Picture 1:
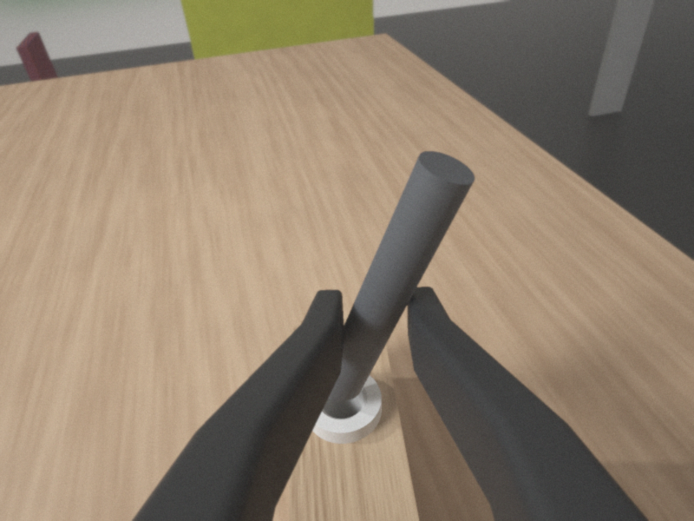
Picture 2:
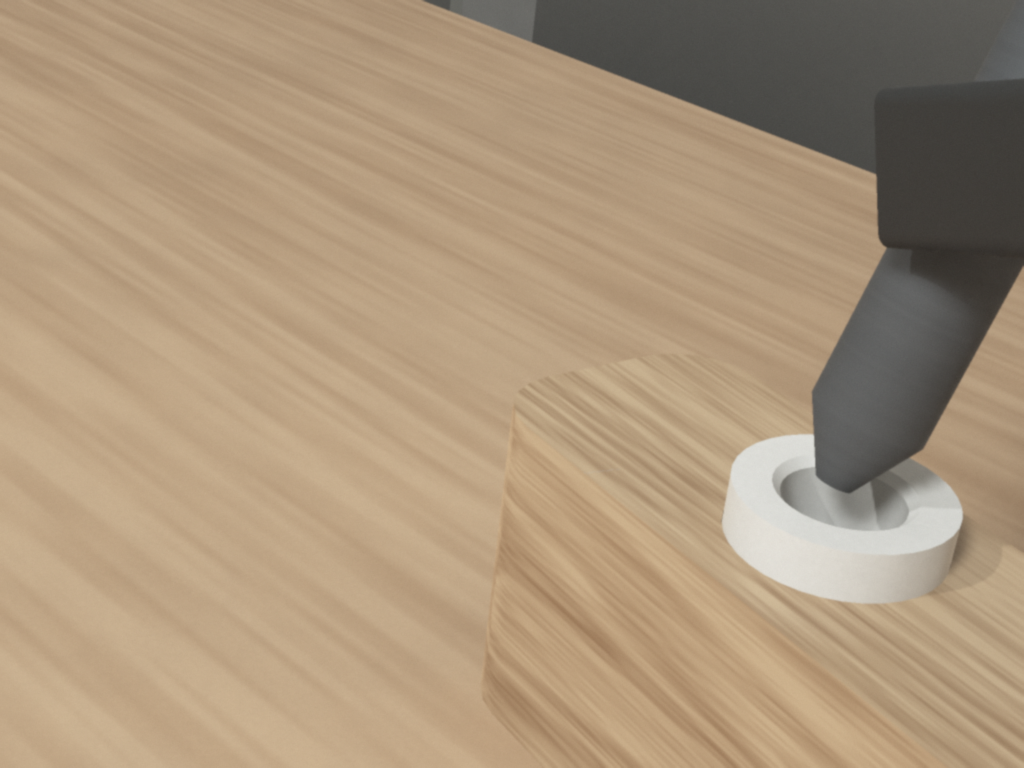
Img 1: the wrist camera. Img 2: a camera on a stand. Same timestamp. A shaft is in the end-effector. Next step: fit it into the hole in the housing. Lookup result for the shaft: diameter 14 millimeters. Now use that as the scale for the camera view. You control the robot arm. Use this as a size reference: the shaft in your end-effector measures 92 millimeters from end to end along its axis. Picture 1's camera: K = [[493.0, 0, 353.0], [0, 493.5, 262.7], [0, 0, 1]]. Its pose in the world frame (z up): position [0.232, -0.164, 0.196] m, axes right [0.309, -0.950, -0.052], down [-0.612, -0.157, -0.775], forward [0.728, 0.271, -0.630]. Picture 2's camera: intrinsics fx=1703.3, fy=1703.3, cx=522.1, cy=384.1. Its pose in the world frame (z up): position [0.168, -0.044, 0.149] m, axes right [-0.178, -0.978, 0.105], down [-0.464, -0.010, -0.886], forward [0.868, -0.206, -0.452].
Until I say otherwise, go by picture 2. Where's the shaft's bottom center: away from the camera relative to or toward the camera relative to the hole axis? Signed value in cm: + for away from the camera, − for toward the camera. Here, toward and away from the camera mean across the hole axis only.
-0.22
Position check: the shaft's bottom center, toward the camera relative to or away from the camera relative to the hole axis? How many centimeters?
toward, 0.22 cm
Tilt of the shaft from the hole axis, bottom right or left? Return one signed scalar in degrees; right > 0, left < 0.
-15
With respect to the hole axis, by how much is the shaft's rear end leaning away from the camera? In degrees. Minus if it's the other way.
14
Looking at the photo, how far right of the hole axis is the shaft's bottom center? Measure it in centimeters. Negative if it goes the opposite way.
-0.16
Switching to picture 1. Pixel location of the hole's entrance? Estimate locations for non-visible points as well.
[342, 398]
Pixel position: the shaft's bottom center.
[334, 396]
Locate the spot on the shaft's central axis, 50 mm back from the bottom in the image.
[384, 295]
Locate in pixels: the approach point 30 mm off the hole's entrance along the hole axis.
[336, 339]
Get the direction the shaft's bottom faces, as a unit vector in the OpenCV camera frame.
[-0.30, 0.74, 0.61]
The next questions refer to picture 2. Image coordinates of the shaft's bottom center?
[833, 482]
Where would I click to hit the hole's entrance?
[845, 491]
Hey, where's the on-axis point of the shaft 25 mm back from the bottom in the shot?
[937, 289]
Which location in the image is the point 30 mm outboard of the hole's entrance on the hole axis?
[898, 253]
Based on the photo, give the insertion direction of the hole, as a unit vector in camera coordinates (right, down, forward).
[-0.10, 0.89, 0.45]
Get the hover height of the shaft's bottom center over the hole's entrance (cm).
0.19 cm
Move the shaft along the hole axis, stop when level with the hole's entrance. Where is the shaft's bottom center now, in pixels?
[830, 496]
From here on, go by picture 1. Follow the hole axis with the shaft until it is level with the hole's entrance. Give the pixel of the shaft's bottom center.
[335, 399]
